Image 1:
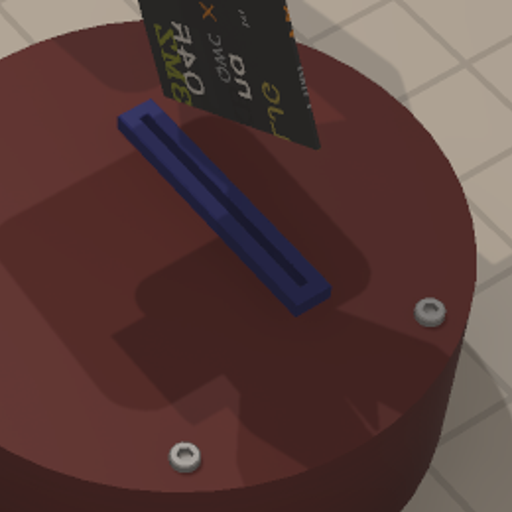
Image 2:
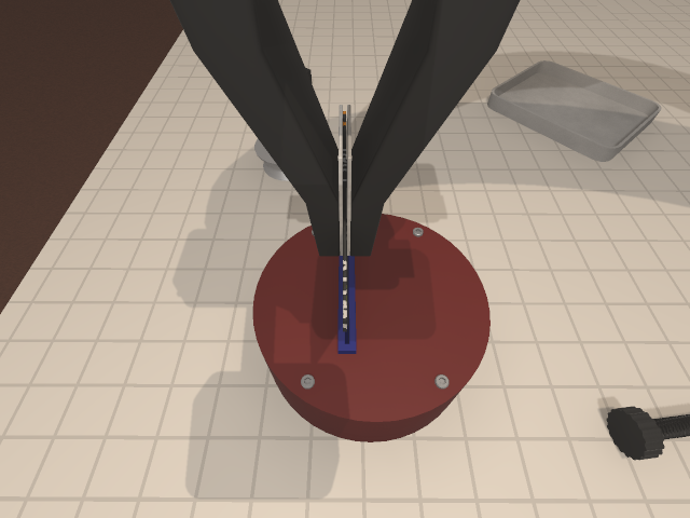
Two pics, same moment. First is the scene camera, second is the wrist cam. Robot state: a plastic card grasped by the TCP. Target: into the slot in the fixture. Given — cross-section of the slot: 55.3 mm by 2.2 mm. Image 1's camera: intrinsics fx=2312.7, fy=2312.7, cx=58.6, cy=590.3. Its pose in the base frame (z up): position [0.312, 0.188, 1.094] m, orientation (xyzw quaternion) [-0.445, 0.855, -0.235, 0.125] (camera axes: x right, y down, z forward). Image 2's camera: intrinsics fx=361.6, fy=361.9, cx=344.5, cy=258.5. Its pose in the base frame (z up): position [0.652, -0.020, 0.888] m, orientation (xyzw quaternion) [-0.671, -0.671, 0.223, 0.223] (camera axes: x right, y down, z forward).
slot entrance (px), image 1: (222, 197)
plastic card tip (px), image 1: (239, 122)
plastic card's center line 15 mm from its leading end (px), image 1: (221, 52)
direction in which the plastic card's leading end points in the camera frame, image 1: [0.28, 0.80, 0.54]
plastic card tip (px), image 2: (346, 260)
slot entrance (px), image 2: (346, 294)
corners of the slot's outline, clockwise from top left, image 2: (344, 252), (348, 252), (349, 343), (344, 343)
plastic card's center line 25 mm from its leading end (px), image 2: (346, 253)
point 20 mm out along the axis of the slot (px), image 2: (347, 272)
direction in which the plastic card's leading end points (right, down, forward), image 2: [0.01, 0.13, 0.99]
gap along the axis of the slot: 25.4 mm
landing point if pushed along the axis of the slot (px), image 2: (346, 289)
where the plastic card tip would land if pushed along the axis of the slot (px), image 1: (231, 206)
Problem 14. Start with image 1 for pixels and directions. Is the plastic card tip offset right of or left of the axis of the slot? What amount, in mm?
2.1 mm right
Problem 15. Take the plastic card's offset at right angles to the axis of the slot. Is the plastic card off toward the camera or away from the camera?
toward the camera
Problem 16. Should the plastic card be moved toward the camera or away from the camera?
away from the camera
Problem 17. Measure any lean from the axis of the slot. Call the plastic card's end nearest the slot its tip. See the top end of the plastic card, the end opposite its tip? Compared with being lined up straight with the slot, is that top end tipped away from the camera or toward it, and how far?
Away from the camera, 24 degrees.
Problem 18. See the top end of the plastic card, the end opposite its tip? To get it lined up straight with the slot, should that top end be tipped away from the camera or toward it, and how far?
Toward the camera, 24 degrees.
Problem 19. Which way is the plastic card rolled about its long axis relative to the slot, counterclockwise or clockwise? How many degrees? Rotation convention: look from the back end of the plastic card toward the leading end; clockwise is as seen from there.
0 degrees
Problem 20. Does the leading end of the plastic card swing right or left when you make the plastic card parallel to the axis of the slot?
left
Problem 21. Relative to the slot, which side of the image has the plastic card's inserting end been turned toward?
Right
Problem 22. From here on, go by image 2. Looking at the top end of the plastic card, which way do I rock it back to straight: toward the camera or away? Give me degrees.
Away from the camera, 29°
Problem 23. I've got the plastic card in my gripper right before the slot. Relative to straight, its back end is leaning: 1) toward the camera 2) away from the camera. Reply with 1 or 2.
1
